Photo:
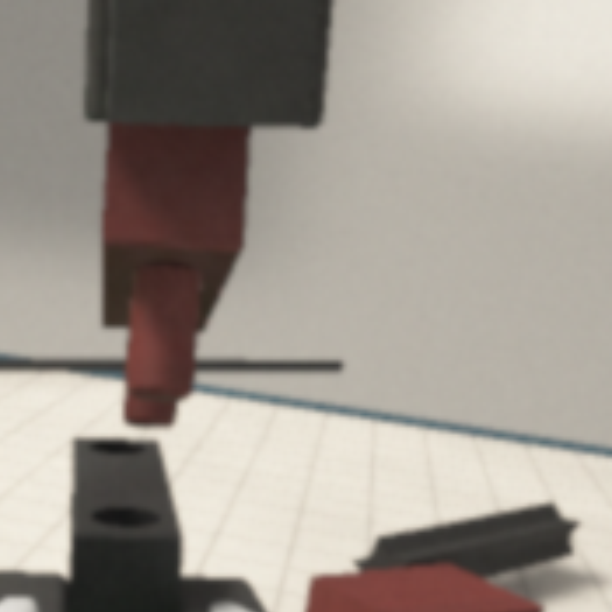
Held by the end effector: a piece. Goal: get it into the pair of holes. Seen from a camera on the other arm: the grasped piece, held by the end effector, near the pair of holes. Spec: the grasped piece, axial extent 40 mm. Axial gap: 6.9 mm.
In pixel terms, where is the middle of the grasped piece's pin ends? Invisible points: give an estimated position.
[154, 414]

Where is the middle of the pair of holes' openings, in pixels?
[121, 478]

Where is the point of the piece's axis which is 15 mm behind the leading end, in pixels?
[163, 260]

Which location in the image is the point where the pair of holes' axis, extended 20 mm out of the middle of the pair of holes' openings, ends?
[129, 275]

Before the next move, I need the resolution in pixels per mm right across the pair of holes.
10.1

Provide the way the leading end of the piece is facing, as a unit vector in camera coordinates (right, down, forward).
[-0.06, 1.00, -0.02]

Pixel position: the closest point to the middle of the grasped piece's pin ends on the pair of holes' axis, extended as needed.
[124, 410]

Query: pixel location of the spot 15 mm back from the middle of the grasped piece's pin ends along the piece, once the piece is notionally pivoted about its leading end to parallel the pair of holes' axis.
[161, 256]

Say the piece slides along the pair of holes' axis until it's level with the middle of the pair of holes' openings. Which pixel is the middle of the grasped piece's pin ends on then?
[150, 483]

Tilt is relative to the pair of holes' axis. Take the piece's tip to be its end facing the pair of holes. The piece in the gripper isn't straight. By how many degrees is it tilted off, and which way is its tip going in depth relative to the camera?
19°, tip toward the camera

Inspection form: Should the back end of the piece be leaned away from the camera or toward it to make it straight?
The back end should be leaned 19° toward the camera.

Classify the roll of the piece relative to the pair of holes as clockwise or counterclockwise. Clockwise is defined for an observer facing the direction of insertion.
clockwise

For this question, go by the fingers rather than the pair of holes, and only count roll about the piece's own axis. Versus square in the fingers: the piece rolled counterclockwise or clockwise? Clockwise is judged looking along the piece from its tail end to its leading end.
clockwise

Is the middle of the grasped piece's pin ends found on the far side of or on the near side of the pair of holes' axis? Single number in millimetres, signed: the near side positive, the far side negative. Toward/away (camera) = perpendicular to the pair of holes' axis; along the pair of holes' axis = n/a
1.1
